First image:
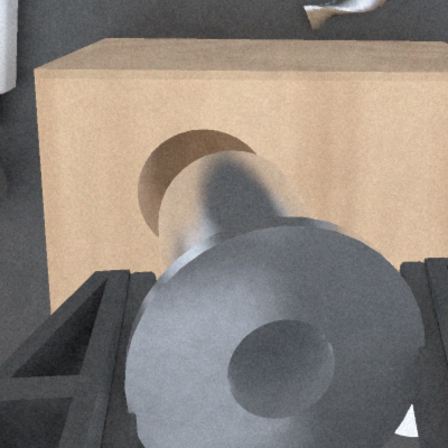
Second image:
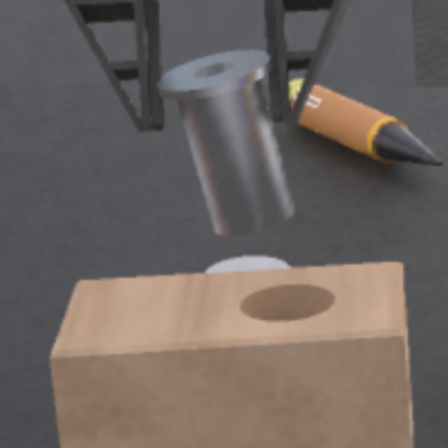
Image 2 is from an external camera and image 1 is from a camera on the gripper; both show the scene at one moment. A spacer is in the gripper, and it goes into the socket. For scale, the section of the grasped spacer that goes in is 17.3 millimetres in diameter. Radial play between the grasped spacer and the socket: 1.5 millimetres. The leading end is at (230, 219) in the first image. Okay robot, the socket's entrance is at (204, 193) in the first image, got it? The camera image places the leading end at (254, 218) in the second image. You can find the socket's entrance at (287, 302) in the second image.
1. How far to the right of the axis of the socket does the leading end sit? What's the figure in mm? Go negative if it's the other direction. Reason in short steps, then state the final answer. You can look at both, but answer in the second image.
Leading end at (254, 218), socket at (287, 302)
Gap along the axis ≈ 21.1 mm
Pushed straight in, it lands at (262, 311)
Its miss has a component of 25.9 px to the left
Scale that way ≈ 4.76 px/mm
Offset = 25.9 / 4.76 = 5.4 mm
So: -5.4
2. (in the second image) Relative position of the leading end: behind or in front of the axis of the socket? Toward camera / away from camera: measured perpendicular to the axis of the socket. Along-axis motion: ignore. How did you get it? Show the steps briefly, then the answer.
The second image: leading end at (254, 218), socket at (287, 302)
The first image: leading end at (230, 219), socket at (204, 193)
Let g be the gap along the axis, d the offset away from the second image's camera, and s the offset to the right in the second image
s ≈ -5.4 mm
In the second image it looks 18.2 mm out along the axis: 0.92 g + 0.38 d = 18.2
In the first image it looks 2.1 mm out along the axis: 0.33 g + 0.88 d + 0.33 s = 2.1
Solving: g = 21.3 mm, d = -3.6 mm
So: In front
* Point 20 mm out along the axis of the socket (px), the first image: (189, 244)
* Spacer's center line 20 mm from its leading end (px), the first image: (255, 292)
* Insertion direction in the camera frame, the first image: [-0.05, -0.22, 0.97]
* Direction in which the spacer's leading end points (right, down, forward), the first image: [-0.22, -0.22, 0.95]
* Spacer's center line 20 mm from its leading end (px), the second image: (230, 130)
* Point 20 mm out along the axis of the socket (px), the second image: (280, 215)
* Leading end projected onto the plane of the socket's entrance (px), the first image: (238, 169)
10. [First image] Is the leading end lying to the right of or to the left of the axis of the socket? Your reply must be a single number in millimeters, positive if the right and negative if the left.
4.2
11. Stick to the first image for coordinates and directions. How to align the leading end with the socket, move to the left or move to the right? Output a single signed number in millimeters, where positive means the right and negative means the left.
-4.2
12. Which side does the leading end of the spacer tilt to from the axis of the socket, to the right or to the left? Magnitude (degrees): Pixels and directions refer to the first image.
10° left
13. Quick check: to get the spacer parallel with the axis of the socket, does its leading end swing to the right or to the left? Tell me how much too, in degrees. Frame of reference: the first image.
10° right
